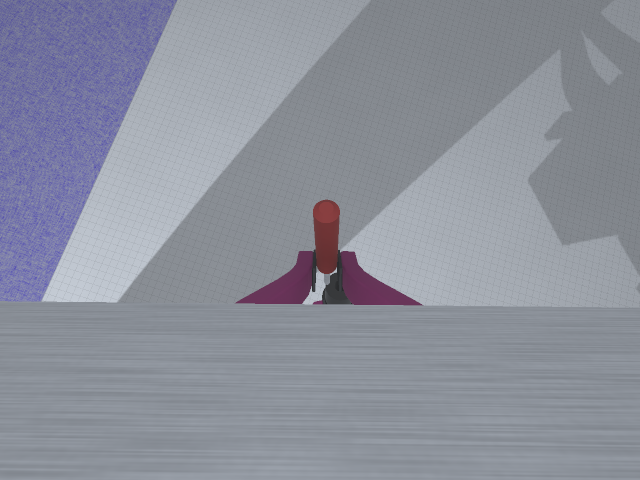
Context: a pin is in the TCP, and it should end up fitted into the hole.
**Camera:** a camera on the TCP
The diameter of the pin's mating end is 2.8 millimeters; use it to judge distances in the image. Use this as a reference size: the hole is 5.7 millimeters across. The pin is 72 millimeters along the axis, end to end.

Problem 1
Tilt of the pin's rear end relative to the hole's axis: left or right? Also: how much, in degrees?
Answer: Left, 1 degree
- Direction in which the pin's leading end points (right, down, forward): [0.02, 0.44, 0.90]
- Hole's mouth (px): [340, 285]
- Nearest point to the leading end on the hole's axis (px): [340, 284]
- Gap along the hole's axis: 2.1 mm
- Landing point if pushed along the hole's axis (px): [327, 286]

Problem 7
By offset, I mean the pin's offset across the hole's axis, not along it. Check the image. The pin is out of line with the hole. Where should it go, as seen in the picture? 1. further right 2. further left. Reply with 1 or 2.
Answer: 1
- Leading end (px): [327, 284]
